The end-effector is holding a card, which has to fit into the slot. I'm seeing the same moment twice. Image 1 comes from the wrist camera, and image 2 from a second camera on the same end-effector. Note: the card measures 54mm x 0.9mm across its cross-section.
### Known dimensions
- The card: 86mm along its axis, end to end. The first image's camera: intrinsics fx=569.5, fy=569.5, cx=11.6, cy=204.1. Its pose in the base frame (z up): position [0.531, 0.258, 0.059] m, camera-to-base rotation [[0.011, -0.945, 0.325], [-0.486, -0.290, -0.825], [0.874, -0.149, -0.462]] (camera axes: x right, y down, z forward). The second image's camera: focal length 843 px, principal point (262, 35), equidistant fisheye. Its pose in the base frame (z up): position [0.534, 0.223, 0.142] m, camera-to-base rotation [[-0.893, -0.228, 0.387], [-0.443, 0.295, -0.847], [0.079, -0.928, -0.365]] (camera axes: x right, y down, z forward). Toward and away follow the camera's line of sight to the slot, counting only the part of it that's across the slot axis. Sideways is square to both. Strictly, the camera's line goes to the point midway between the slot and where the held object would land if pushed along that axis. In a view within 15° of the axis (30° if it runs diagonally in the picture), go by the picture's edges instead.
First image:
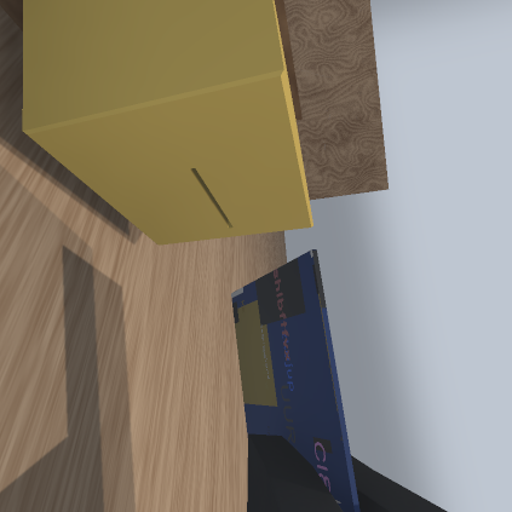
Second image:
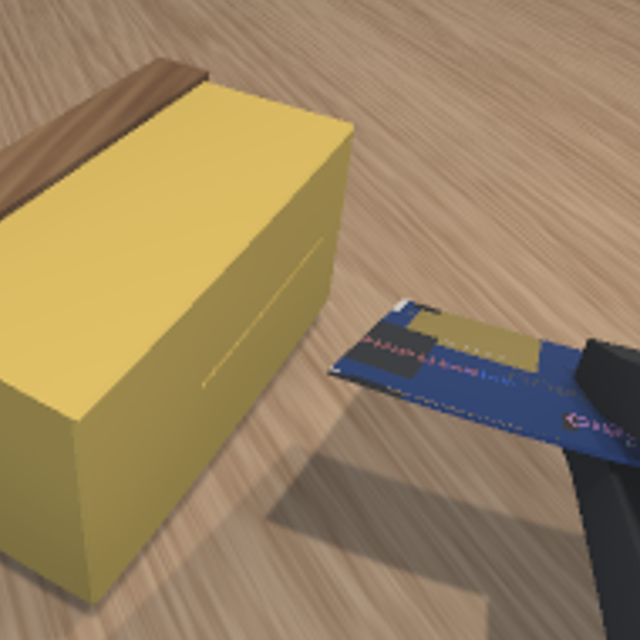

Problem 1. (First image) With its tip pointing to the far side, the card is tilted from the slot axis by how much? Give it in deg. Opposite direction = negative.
-1

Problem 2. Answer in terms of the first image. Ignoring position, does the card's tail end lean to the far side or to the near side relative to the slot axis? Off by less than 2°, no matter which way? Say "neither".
neither

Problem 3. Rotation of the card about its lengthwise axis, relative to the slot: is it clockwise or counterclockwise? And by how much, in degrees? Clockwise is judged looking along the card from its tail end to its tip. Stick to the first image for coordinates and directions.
Clockwise, 25°

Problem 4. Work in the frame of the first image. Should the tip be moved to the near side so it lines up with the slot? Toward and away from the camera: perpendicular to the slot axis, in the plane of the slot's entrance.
No

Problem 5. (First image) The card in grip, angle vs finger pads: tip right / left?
Left
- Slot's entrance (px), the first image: (214, 202)
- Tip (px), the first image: (265, 275)
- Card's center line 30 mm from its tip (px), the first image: (284, 410)
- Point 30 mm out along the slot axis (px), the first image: (226, 312)
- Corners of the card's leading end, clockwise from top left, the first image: (232, 292), (308, 250), (313, 250), (235, 292)
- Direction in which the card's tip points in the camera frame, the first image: [0.00, -0.95, 0.30]
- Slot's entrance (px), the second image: (270, 302)
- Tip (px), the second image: (371, 330)
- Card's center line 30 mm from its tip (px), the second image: (538, 380)
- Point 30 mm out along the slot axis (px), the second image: (414, 352)
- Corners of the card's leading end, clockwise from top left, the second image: (330, 365), (400, 299), (399, 303), (329, 371)
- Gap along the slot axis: 23.3 mm
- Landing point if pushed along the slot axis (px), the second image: (249, 286)
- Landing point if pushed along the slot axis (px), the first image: (253, 183)

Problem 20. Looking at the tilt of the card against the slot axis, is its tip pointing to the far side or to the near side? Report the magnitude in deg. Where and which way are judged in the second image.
Near side, 1°

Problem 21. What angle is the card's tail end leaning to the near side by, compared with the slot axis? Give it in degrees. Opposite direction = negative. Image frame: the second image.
-1

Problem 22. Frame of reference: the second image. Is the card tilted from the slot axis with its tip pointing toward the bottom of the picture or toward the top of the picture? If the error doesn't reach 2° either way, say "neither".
neither

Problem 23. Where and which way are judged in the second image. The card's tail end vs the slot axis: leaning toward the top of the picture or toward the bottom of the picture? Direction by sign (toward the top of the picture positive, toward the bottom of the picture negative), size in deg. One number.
+1

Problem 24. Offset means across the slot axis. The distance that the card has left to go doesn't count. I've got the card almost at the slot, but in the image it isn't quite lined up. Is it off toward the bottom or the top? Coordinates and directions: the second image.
top

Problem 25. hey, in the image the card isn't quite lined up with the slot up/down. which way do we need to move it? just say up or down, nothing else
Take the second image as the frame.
down
